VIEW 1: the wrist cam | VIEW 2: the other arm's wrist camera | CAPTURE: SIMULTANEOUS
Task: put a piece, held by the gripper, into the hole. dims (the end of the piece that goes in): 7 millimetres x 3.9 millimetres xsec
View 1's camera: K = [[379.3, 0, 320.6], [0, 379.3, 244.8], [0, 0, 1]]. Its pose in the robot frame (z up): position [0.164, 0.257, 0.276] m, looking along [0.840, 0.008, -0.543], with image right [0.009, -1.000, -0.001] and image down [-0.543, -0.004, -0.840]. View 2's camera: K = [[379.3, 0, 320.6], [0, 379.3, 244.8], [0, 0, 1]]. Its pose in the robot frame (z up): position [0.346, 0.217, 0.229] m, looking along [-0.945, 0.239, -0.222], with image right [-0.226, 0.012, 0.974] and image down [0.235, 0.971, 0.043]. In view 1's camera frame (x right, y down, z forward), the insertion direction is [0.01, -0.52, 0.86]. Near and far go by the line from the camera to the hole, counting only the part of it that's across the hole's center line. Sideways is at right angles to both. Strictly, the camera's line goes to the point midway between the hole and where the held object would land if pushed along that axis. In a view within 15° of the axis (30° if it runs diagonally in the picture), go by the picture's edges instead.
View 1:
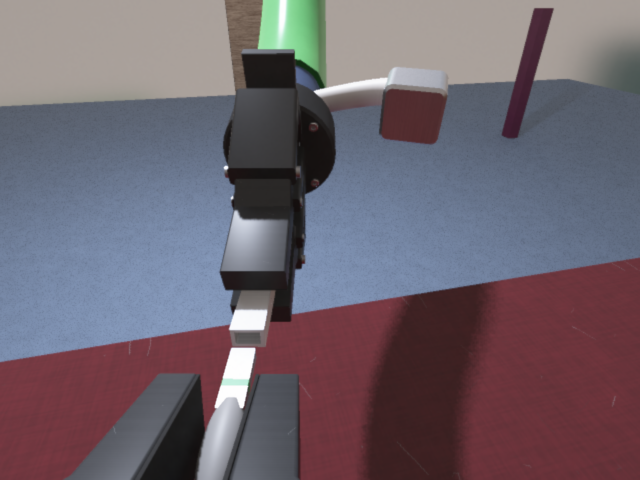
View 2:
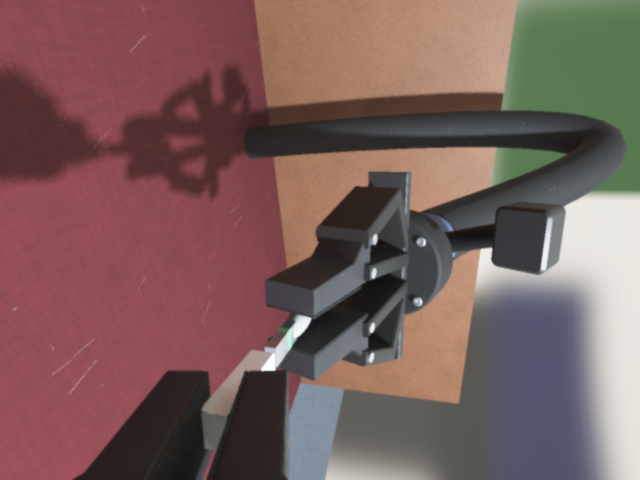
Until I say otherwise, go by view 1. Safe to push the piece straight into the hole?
Yes. It's lined up and straight, so push it straight in.
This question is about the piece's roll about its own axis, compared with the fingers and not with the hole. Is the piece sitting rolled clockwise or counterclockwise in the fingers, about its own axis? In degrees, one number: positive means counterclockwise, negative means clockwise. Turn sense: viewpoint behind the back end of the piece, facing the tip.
0
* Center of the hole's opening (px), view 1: (247, 338)
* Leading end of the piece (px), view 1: (244, 352)
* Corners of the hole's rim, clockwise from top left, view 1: (234, 332), (259, 332), (261, 343), (235, 343)
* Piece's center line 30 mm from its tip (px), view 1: (220, 449)
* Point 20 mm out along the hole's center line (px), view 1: (234, 392)
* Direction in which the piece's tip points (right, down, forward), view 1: [0.01, -0.52, 0.86]
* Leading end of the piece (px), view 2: (270, 357)
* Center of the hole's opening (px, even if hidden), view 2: (263, 366)
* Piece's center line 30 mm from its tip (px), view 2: (299, 318)
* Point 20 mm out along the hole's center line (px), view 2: (285, 336)
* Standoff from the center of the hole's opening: 6 mm
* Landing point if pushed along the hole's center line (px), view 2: (263, 366)
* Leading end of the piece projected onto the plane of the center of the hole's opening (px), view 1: (247, 338)
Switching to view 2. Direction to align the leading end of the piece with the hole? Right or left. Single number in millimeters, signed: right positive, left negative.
0
